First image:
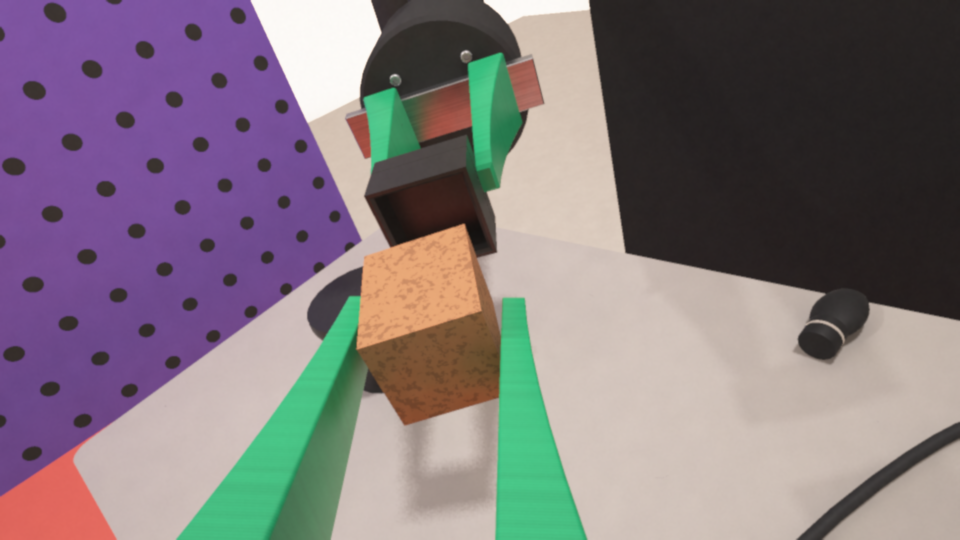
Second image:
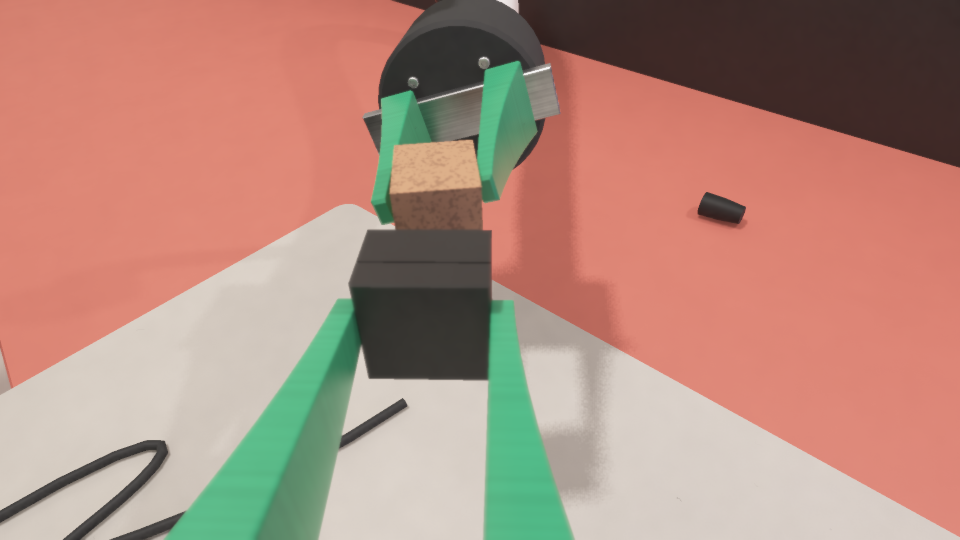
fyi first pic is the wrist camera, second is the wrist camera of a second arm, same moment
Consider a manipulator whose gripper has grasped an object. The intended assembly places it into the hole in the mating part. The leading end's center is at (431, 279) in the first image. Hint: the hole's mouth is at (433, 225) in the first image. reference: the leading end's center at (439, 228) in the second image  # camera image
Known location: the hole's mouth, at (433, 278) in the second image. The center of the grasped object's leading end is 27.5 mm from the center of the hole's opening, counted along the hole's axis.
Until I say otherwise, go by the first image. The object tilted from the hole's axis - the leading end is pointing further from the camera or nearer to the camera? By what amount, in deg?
further, 2°

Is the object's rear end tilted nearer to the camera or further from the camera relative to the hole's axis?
nearer

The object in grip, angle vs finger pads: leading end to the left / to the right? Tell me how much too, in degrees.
left, 10°

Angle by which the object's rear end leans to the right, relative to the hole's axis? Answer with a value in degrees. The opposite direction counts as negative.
7

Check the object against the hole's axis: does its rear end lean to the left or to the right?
right

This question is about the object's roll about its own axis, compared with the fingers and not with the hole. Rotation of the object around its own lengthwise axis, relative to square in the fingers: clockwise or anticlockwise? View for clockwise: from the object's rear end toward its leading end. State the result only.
anticlockwise

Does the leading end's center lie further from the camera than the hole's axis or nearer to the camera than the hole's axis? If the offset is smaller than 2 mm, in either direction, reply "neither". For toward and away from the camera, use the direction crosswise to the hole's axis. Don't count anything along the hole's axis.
neither

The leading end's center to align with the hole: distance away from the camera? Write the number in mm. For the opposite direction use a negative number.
-0.6

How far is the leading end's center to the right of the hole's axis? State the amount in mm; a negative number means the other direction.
1.3

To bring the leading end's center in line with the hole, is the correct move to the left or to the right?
left
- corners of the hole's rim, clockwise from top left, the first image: (373, 200), (461, 174), (489, 249), (408, 270)
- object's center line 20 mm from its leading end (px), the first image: (435, 325)
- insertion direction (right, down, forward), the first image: [-0.01, -0.61, 0.79]
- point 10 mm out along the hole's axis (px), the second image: (437, 257)
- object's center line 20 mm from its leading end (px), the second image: (437, 198)
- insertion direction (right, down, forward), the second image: [-0.03, 0.61, -0.79]
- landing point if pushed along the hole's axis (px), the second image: (430, 281)
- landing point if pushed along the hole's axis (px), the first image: (436, 227)
